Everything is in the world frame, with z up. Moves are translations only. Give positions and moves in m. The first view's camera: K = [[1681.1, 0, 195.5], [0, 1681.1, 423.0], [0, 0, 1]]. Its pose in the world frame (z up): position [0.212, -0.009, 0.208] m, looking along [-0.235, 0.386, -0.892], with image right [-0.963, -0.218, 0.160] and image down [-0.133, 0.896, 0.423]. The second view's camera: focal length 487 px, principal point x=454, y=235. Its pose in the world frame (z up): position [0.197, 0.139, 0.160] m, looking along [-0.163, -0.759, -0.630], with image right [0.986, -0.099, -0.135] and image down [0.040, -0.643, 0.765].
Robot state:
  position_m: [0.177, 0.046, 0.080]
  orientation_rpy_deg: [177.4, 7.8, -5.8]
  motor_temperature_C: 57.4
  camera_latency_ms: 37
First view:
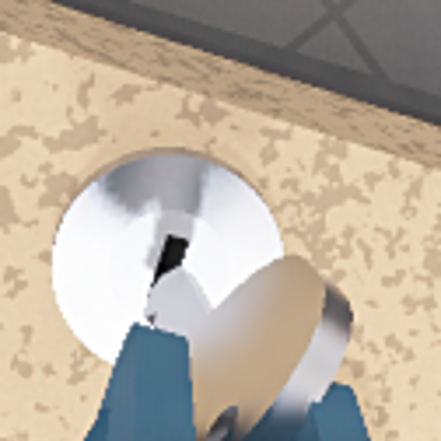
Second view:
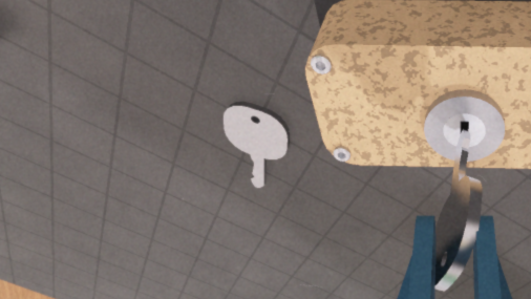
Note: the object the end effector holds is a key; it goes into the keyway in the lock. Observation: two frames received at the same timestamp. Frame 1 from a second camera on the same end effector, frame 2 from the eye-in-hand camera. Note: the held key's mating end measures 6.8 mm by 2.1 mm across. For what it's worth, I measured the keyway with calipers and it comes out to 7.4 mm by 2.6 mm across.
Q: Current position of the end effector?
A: [0.177, 0.046, 0.080]

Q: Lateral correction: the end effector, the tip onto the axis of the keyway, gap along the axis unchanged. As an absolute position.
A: [0.177, 0.045, 0.080]
